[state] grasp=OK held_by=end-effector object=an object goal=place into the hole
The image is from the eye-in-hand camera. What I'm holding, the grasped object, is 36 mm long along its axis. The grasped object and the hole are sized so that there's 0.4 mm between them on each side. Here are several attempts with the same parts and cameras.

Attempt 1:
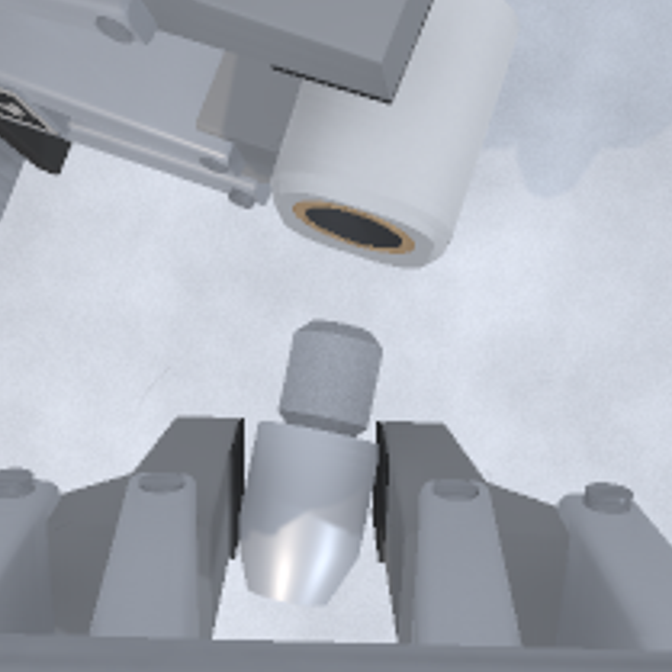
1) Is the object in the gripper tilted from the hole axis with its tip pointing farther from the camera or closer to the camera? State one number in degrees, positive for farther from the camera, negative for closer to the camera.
0
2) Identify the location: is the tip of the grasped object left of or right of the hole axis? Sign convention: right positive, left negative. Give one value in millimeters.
+2.4
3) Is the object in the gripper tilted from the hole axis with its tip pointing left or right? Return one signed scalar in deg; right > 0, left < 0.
-6
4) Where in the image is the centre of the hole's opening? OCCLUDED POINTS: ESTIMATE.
[353, 228]

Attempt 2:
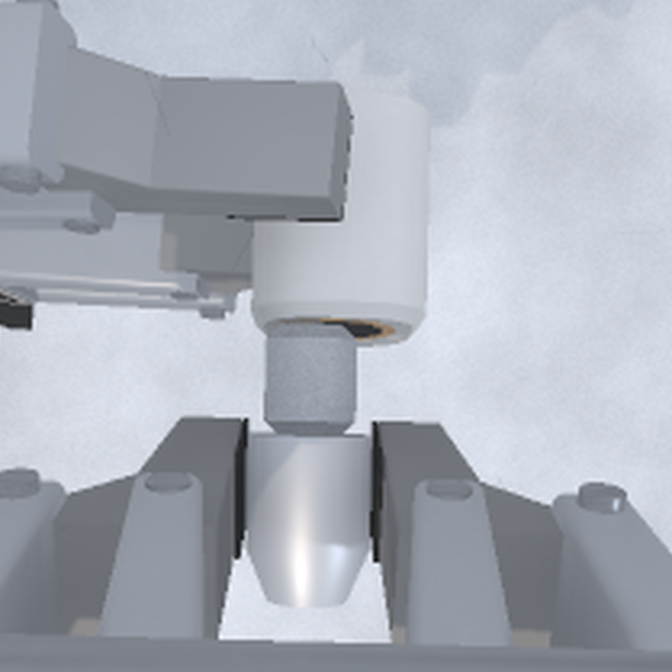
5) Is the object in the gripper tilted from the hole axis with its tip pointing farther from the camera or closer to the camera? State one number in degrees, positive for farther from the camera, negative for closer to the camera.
-6
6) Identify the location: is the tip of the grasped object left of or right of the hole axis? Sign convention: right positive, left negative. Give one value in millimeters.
-3.3
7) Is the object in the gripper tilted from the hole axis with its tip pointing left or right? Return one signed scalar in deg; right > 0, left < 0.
0
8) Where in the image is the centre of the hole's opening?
[336, 330]

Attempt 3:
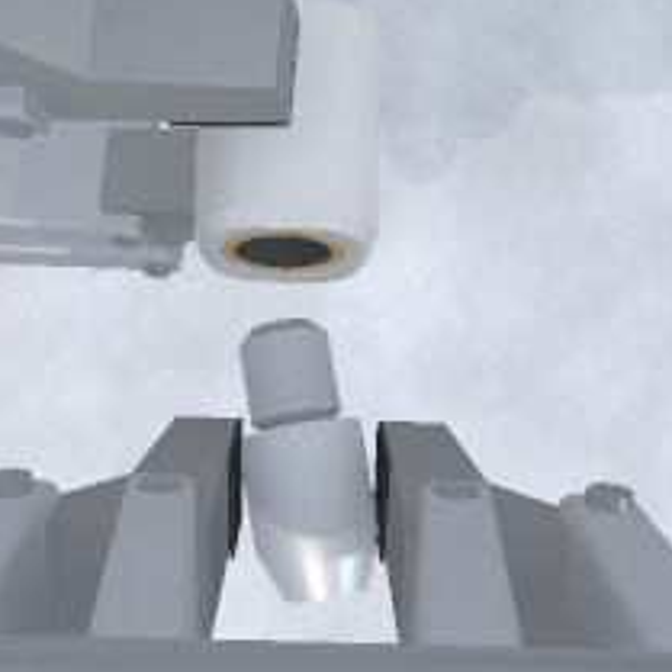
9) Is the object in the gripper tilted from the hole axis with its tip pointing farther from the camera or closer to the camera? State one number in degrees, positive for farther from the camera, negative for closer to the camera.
-1
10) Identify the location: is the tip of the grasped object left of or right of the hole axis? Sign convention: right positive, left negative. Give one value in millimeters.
-0.1
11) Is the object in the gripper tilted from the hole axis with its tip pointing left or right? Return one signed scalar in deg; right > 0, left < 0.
-11
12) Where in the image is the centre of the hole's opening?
[283, 252]

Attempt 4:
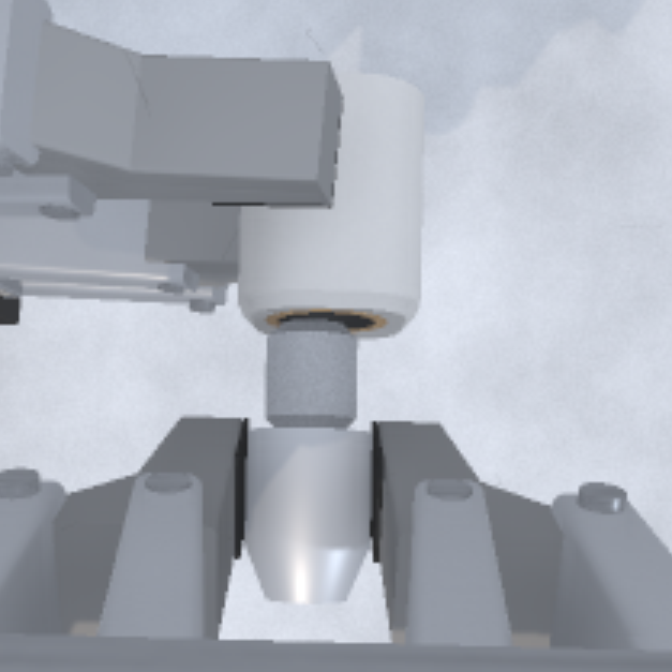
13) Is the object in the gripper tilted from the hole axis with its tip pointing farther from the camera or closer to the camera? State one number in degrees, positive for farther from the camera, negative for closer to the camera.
0
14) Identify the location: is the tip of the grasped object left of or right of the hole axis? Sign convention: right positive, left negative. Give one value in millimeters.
-1.8
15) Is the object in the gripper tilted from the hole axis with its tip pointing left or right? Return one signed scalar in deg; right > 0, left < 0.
0
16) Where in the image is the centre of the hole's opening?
[326, 321]

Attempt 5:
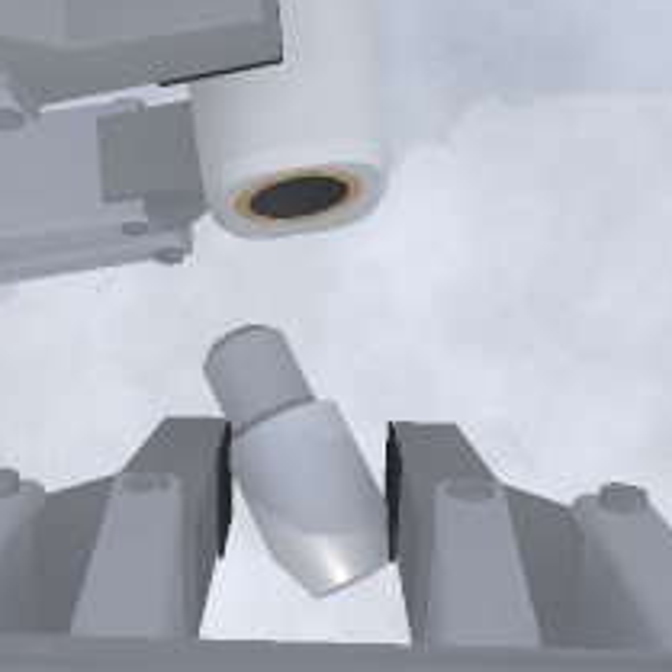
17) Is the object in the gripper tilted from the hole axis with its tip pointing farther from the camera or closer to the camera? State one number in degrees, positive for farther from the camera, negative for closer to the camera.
+7
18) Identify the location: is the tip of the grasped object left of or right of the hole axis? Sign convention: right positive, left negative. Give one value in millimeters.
-10.7
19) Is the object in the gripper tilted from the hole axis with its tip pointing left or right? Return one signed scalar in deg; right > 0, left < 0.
-17
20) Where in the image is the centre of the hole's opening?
[299, 198]

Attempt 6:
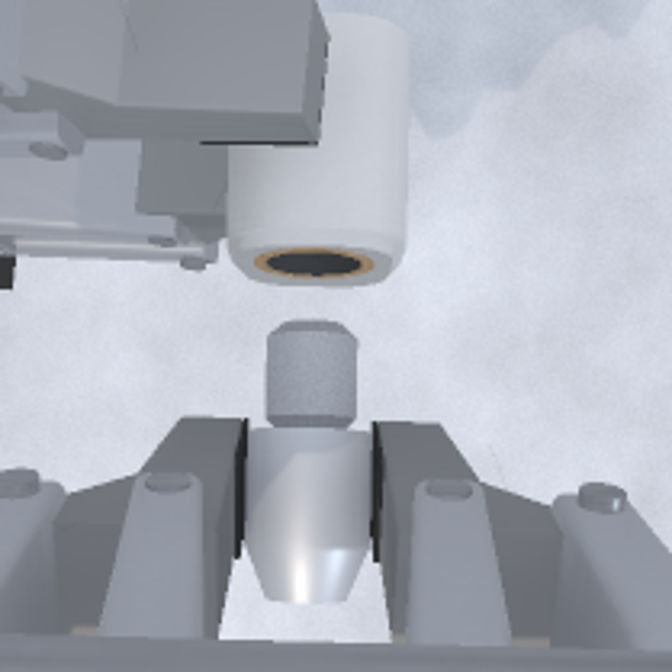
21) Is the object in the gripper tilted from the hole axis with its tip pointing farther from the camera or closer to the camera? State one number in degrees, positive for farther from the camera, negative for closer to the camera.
0
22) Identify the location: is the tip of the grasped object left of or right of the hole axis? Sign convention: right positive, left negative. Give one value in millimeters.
0.0
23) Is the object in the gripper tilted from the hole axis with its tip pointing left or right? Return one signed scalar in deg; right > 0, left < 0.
0
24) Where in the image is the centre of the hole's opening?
[314, 264]

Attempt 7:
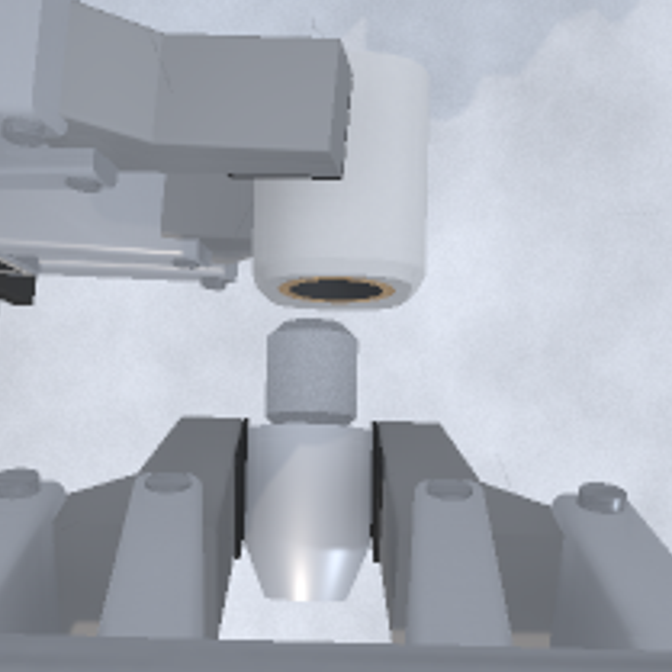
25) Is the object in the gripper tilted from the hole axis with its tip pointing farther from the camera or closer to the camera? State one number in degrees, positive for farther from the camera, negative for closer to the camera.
+2
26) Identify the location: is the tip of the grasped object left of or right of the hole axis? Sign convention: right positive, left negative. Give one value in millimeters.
-3.0
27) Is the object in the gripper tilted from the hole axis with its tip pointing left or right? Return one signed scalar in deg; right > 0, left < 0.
0
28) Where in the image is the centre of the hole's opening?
[336, 290]

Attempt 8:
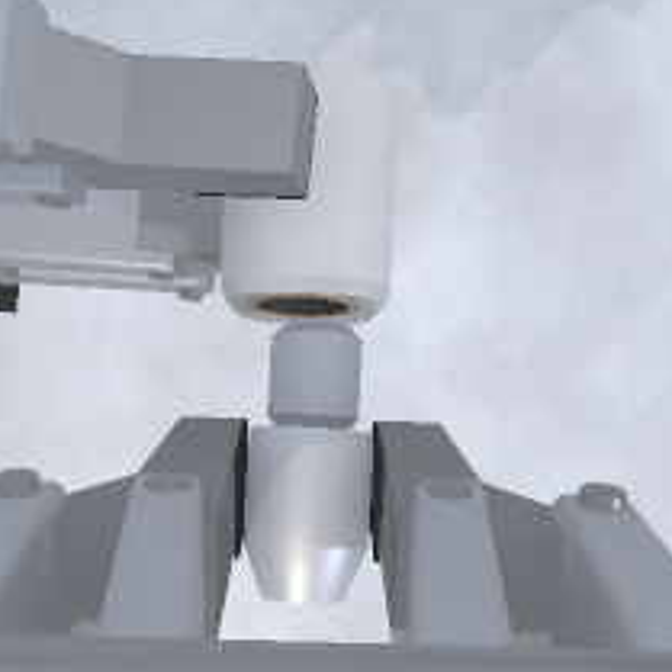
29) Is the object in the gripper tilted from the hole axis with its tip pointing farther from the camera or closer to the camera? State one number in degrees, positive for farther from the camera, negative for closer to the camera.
0
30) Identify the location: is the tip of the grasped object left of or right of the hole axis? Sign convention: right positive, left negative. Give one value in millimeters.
+2.1
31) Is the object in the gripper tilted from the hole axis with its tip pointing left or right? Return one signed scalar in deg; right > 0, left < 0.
+1
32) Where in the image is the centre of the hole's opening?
[303, 306]
